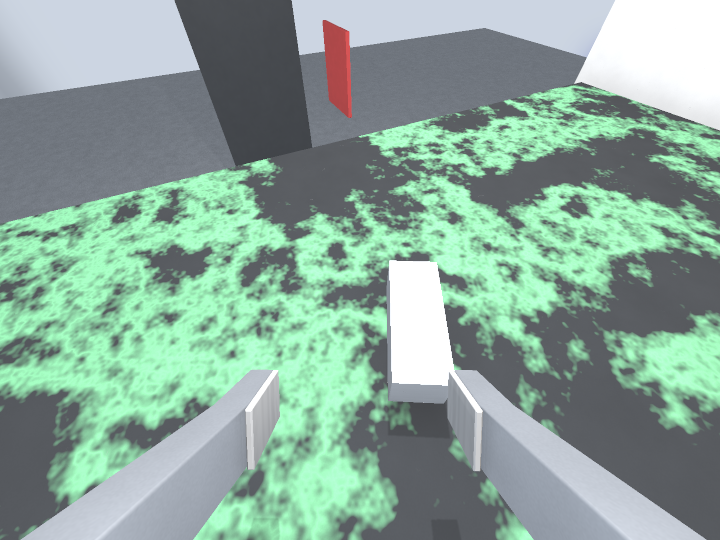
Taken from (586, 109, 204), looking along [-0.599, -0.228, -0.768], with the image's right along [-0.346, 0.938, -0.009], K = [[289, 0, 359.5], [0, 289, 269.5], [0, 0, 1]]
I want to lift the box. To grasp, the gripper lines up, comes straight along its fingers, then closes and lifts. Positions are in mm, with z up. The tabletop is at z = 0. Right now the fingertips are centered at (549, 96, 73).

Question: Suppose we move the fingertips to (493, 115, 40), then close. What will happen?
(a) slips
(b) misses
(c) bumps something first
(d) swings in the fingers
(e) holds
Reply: e

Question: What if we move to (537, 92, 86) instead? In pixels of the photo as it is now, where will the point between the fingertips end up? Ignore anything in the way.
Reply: (363, 352)

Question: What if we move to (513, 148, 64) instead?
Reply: (487, 364)

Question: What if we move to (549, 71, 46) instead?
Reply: (318, 392)

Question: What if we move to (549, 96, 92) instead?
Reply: (363, 377)

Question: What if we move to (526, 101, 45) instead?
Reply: (386, 371)

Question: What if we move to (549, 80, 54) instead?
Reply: (333, 394)

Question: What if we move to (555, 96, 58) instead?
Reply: (359, 415)

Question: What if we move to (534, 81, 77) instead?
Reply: (344, 348)
